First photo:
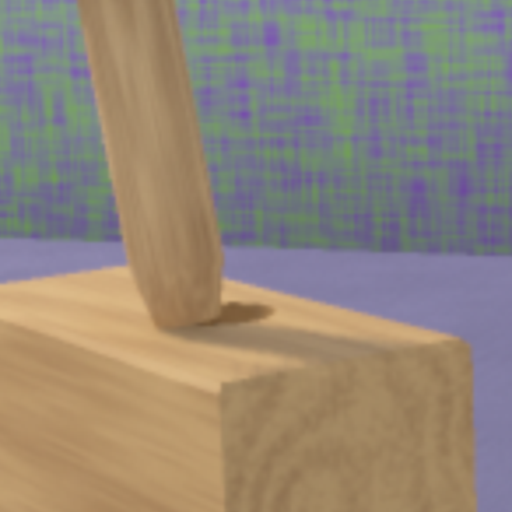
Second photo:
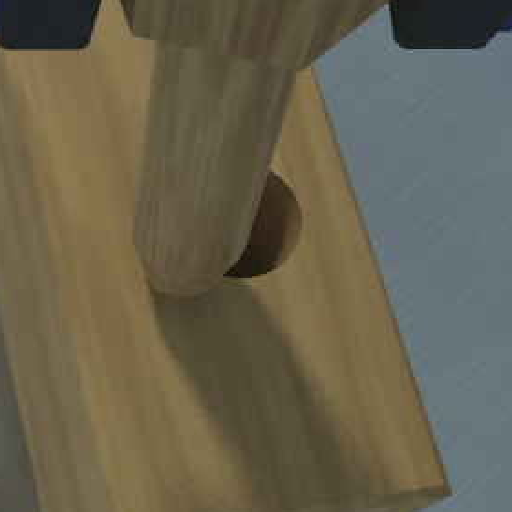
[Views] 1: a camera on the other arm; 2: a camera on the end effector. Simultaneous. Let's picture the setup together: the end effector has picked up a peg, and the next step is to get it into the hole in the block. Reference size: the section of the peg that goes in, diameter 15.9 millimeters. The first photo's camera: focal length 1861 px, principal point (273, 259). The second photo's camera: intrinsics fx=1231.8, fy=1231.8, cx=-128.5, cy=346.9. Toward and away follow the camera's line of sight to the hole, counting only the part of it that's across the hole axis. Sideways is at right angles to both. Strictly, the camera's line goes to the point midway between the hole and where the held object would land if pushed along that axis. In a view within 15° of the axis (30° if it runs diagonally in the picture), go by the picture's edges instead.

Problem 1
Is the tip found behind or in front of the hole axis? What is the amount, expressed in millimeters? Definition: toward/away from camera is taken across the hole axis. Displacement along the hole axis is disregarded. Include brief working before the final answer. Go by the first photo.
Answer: The first photo: tip at (188, 321), hole at (220, 313)
The second photo: tip at (181, 264), hole at (235, 217)
Let g be the gap along the axis, d the offset away from the first photo's camera, and s the offset to the right in the first photo
s ≈ -5.5 mm
In the first photo it looks -1.1 mm out along the axis: 0.98 g + 0.2 d = -1.1
In the second photo it looks -9.6 mm out along the axis: 0.48 g + 0.85 d + 0.2 s = -9.6
Solving: g = 1.0 mm, d = -10.6 mm
Answer: 10.6 mm in front

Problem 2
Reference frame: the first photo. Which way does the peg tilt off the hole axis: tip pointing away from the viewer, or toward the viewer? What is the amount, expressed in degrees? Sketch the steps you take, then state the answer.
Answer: If it were straight, the peg would be seen about 78° from end-on
It's seen about 84° from end-on
Its upper end leans 84 - 78 = 6° away from the viewer, so its tip points toward the viewer
Answer: 6 degrees toward

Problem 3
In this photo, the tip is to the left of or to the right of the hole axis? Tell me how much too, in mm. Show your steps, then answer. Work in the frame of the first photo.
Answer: Tip at (188, 321), hole at (220, 313)
Gap along the axis ≈ 1.1 mm
Pushed straight in, it lands at (188, 327)
Its miss has a component of 32.6 px to the left
Scale that way ≈ 5.91 px/mm
Offset = 32.6 / 5.91 = 5.5 mm
Answer: 5.5 mm left

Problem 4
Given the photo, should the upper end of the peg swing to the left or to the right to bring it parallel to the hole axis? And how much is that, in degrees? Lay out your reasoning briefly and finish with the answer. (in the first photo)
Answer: Tip at (188, 321)
50 mm back along its center line: (130, 24)
If it were straight, that would be at (171, 19)
The difference has a component of 42.3 px to the left
At about 6.14 px/mm, that's 42.3 / 6.14 = 6.9 mm
Its upper end leans asin(6.9 / 50) = 8° that way, so its tip points to the right
Answer: 8 degrees right

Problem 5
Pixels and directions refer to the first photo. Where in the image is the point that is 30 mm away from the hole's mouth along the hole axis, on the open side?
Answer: (211, 140)

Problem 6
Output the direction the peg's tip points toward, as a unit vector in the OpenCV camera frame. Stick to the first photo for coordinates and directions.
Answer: [0.19, 0.98, 0.08]

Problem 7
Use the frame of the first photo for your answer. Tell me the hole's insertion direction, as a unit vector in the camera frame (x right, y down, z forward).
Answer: [0.04, 0.98, 0.17]

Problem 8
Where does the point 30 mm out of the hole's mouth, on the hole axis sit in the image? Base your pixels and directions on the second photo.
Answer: (298, 116)

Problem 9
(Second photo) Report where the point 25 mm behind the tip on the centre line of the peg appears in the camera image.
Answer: (202, 165)

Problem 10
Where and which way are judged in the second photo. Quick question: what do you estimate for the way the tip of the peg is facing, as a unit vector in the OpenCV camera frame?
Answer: [0.11, 0.45, 0.89]

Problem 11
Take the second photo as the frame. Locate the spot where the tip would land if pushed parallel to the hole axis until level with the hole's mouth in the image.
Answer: (179, 267)

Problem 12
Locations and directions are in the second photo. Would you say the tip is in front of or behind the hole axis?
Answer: In front

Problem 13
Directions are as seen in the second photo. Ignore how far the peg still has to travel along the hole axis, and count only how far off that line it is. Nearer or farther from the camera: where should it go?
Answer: farther
